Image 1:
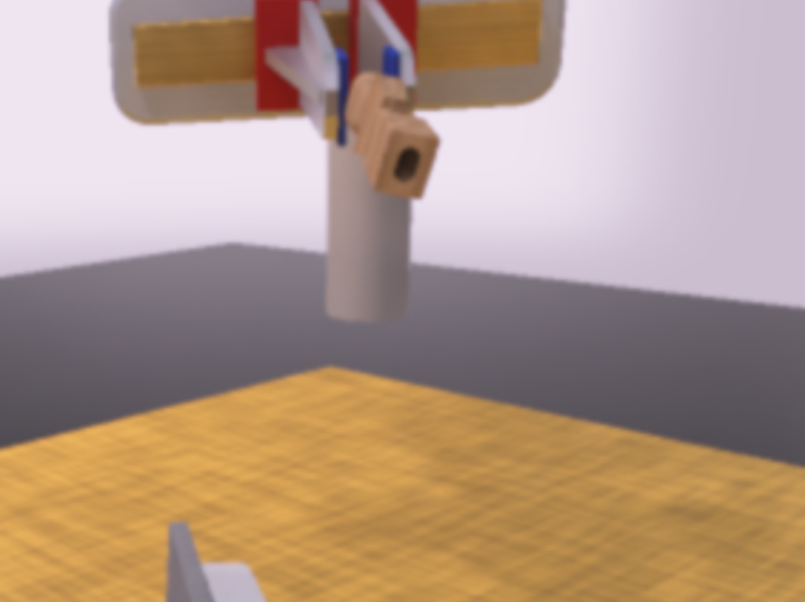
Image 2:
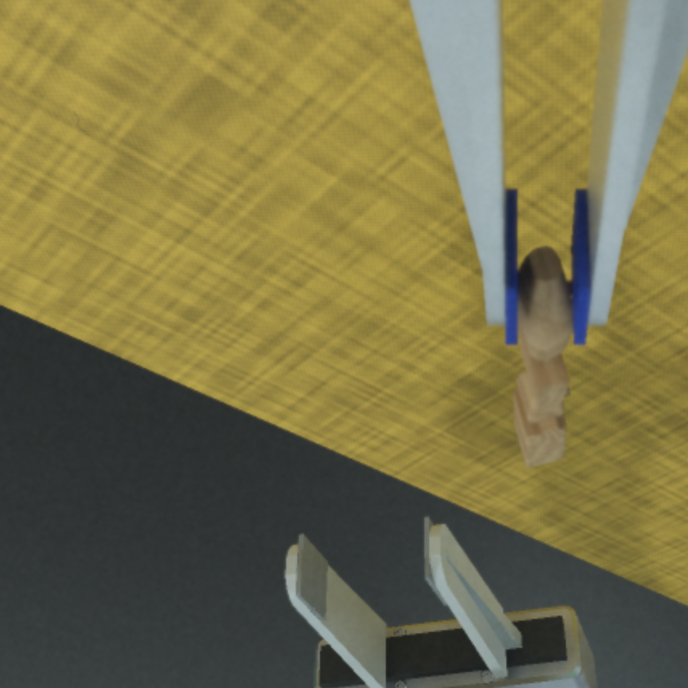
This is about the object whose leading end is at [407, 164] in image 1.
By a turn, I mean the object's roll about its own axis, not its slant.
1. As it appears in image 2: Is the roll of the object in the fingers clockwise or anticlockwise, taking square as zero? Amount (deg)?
Anticlockwise, 14.7°
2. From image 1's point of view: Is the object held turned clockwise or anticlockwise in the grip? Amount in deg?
Clockwise, 14.7°
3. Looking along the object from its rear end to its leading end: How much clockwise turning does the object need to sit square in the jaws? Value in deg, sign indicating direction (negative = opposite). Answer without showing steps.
14.7
